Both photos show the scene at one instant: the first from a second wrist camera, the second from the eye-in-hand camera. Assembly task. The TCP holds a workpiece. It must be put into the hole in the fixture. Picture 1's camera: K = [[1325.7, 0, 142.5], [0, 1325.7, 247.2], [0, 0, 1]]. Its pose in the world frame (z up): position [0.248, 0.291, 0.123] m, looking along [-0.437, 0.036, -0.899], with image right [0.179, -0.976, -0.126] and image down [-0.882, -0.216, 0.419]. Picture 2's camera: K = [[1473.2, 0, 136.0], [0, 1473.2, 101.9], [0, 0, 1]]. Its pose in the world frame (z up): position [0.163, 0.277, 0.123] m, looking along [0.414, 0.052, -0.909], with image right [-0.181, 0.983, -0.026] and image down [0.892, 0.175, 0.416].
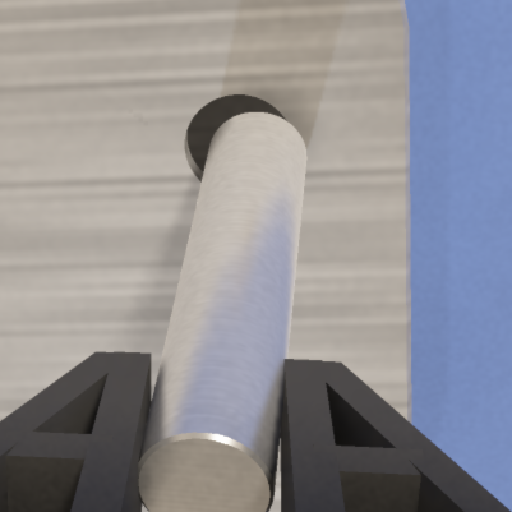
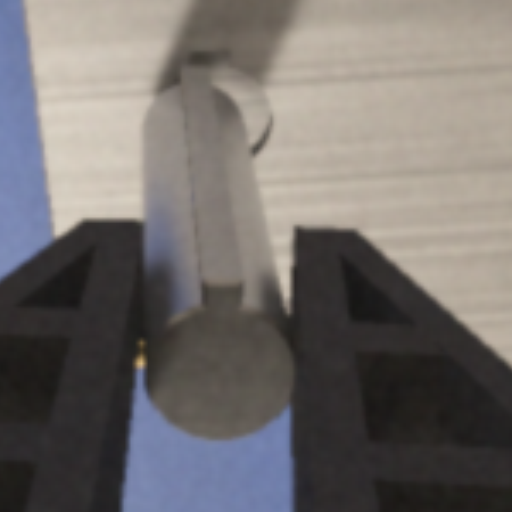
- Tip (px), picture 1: (257, 154)
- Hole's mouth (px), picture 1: (238, 146)
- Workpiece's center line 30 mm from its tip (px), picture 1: (220, 387)
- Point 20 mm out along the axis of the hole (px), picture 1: (220, 250)
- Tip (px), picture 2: (193, 131)
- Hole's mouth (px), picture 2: (214, 119)
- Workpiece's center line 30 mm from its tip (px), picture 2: (212, 298)
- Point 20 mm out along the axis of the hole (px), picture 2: (221, 253)
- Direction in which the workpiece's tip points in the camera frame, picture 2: [0.00, -0.29, 0.96]
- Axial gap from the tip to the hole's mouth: 2 mm
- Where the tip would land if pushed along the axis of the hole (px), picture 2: (193, 120)
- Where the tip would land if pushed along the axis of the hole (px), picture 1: (258, 146)

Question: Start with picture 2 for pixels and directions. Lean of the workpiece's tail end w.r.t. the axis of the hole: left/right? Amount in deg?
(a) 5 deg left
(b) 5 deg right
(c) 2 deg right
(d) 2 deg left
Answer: c

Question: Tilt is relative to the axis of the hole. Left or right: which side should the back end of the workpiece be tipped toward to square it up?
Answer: Left

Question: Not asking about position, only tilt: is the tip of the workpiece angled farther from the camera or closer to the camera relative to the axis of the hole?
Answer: Farther

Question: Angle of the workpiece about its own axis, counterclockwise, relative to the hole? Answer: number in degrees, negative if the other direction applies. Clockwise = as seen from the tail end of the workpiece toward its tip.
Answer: -5

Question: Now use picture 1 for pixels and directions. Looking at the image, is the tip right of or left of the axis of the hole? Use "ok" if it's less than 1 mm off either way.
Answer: Right

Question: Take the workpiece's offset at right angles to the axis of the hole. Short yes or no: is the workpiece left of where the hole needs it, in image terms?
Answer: No

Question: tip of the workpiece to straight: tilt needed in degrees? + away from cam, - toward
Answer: +8°

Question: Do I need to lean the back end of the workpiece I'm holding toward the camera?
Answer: Yes.
